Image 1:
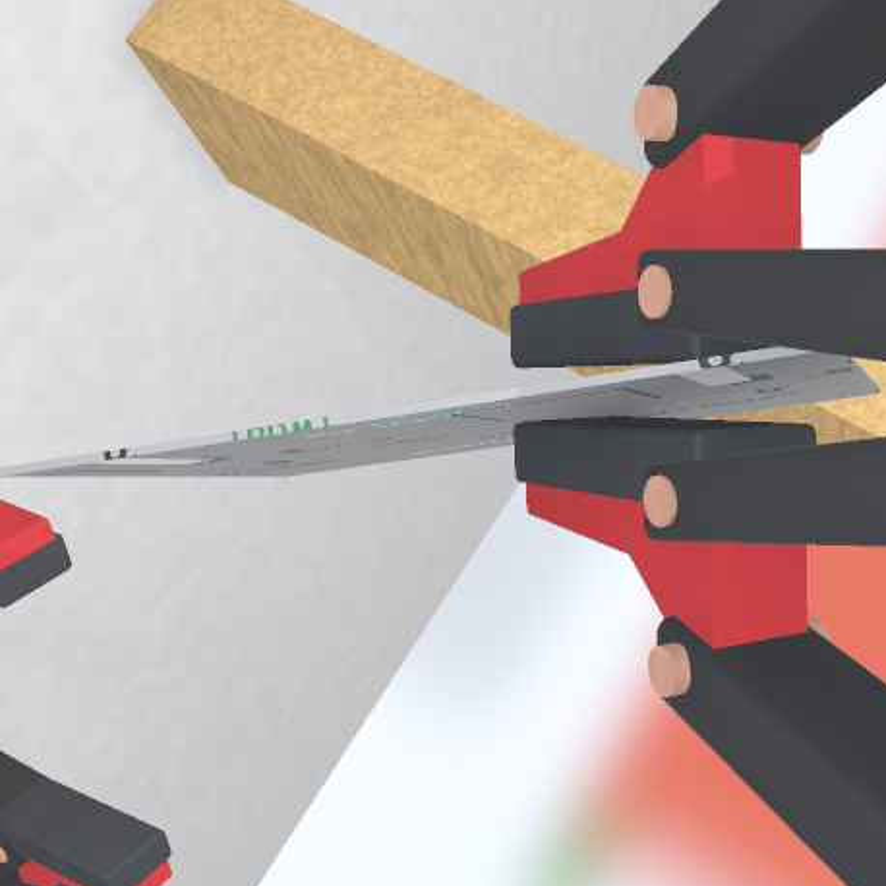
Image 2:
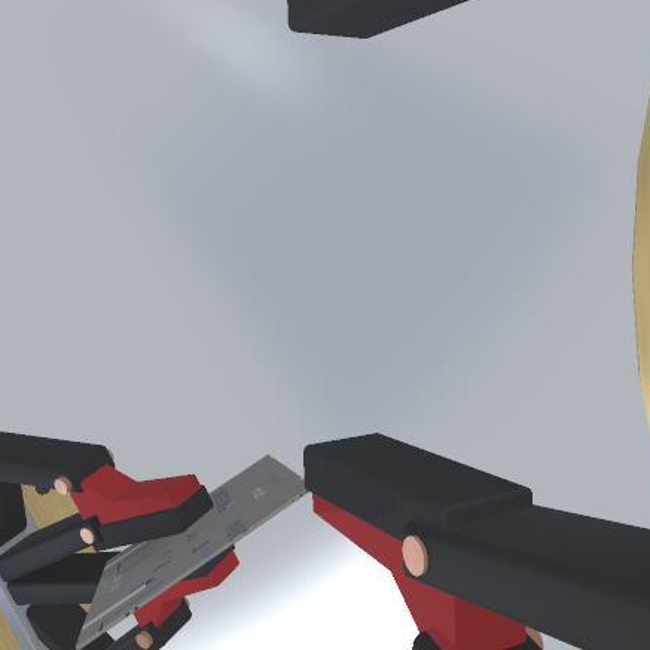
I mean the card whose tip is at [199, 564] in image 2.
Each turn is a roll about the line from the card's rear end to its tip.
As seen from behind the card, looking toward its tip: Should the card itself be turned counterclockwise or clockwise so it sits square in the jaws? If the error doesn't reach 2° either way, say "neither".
counterclockwise

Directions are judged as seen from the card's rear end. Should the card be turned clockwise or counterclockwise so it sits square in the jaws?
counterclockwise

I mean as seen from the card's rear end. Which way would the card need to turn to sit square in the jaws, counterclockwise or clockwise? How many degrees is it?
6° counterclockwise
